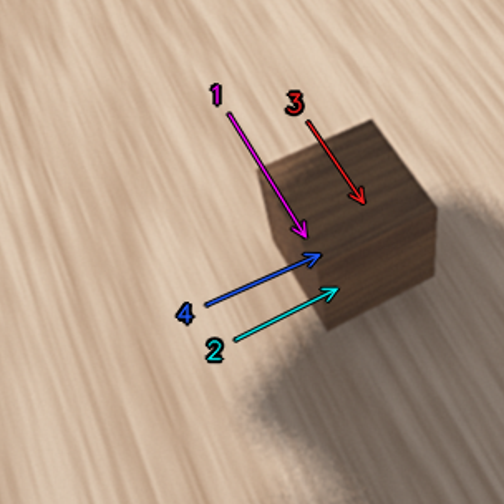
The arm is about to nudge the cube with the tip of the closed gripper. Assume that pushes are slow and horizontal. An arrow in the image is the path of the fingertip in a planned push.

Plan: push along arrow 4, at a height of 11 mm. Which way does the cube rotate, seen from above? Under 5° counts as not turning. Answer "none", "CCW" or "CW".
none
